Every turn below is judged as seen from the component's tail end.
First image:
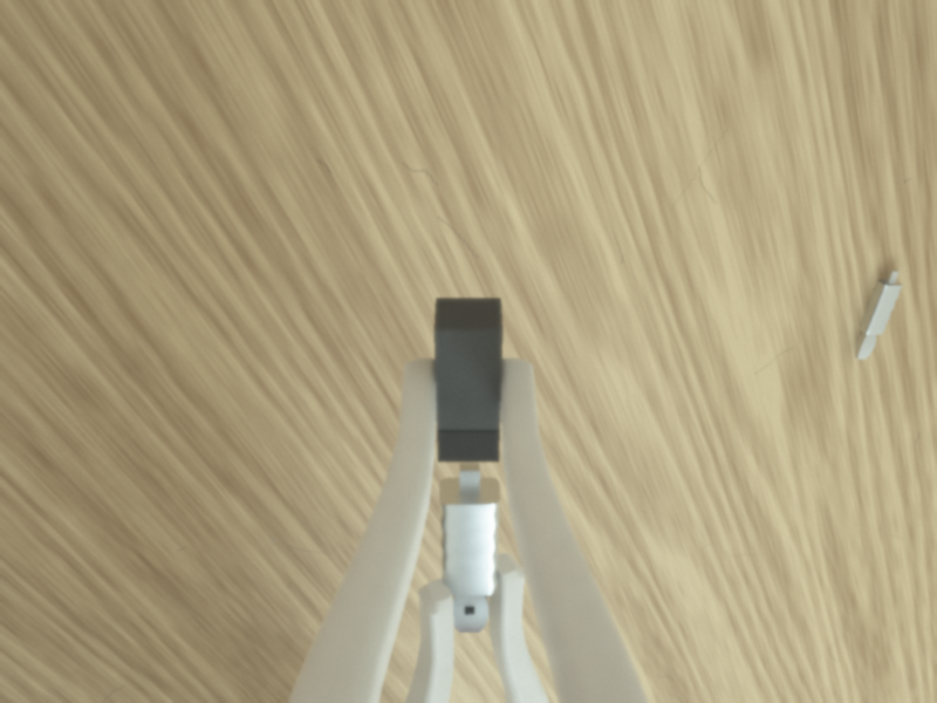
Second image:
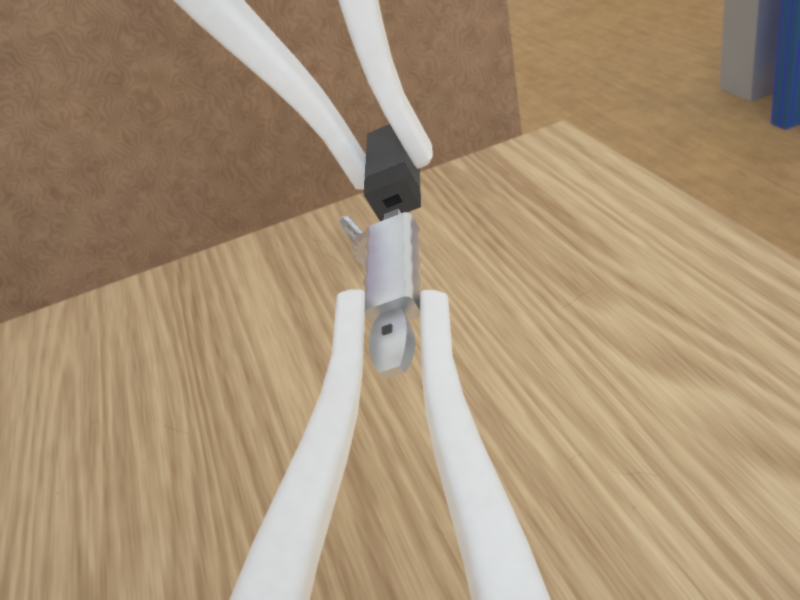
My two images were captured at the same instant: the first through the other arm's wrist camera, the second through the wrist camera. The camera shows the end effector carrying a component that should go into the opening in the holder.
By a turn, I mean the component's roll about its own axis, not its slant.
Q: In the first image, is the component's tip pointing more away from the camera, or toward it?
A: Toward
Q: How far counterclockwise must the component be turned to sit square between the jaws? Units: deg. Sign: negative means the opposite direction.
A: -26
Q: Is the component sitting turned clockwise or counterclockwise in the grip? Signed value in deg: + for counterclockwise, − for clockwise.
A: 26
